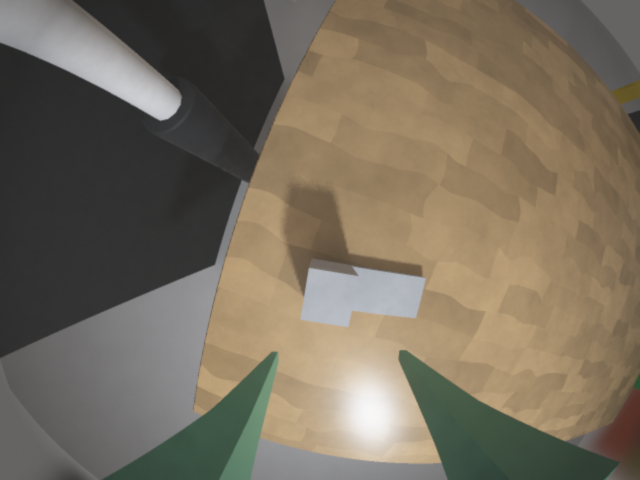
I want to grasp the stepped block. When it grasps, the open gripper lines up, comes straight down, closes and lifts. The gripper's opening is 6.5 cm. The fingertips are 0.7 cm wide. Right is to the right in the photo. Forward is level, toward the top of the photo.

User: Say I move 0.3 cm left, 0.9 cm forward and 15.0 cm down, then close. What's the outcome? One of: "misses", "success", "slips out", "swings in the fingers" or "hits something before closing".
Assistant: success
